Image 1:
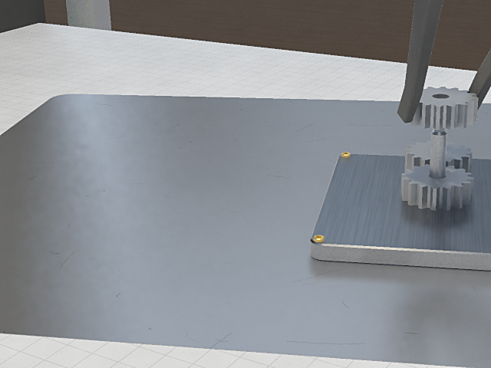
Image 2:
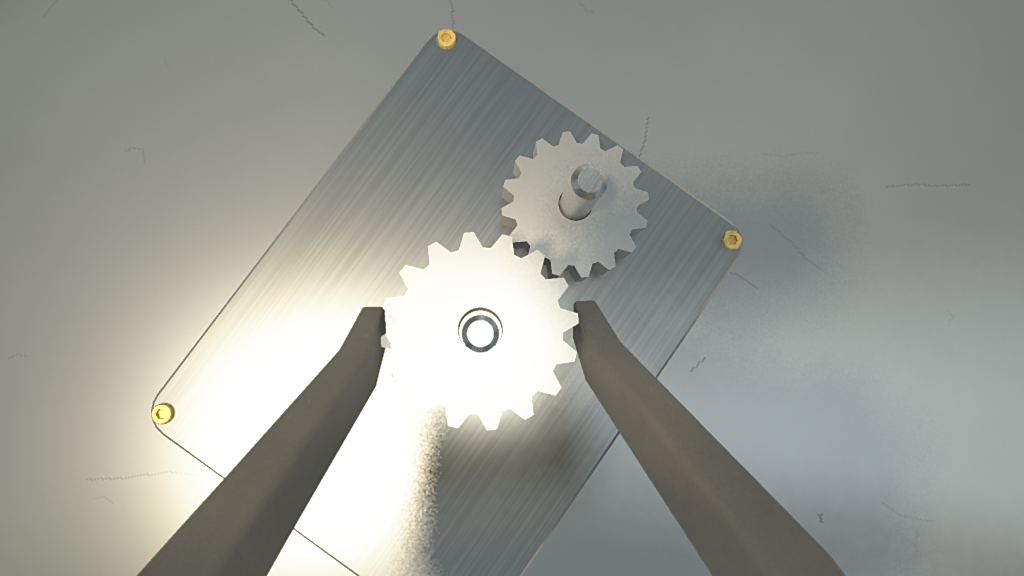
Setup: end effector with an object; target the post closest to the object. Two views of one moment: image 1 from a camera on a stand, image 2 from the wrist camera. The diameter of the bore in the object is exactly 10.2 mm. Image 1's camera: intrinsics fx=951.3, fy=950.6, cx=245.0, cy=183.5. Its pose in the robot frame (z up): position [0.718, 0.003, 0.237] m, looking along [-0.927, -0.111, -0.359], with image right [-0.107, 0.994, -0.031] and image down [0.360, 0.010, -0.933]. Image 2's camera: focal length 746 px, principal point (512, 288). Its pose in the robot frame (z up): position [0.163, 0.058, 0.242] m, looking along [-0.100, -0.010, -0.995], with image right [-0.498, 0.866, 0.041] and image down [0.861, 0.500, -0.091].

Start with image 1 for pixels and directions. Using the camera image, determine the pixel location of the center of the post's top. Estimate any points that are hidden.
(439, 130)
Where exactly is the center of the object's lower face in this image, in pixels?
(439, 118)
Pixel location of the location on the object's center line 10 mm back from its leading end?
(440, 103)
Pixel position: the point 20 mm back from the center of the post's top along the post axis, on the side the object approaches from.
(440, 98)
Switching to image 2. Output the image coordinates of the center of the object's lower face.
(480, 331)
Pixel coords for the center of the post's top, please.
(480, 333)
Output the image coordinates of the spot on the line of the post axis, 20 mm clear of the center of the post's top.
(480, 330)
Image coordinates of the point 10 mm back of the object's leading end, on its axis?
(480, 330)
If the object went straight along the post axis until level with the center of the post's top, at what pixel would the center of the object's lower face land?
(480, 332)
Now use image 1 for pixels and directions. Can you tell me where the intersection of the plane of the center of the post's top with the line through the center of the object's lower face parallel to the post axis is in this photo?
(439, 130)
